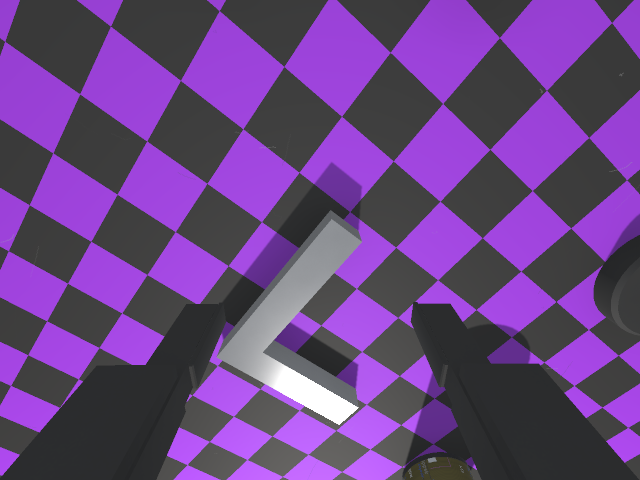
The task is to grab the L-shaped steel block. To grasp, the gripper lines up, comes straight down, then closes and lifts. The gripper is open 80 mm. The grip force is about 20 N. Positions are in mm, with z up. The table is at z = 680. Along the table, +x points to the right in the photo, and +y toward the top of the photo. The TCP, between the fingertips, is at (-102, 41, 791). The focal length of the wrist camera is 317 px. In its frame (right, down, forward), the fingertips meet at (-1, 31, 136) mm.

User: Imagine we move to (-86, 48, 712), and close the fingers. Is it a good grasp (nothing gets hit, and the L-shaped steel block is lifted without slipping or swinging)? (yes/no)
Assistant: no
